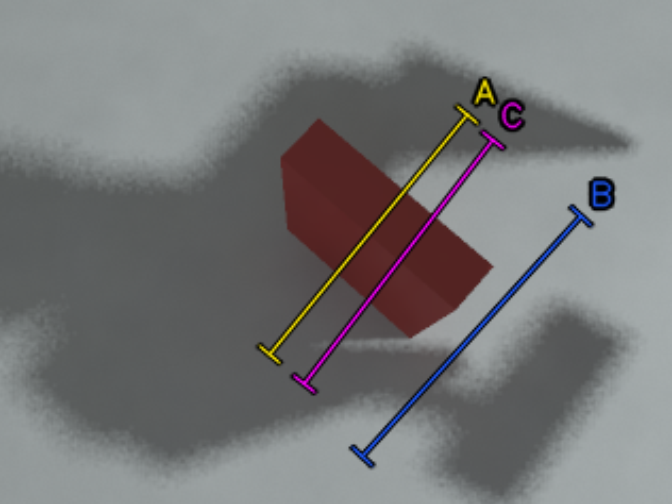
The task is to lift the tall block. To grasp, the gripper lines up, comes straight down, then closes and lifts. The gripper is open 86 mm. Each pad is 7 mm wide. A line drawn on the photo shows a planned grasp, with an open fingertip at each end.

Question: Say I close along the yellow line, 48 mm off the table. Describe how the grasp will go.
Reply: It's held firmly, and lifts cleanly.
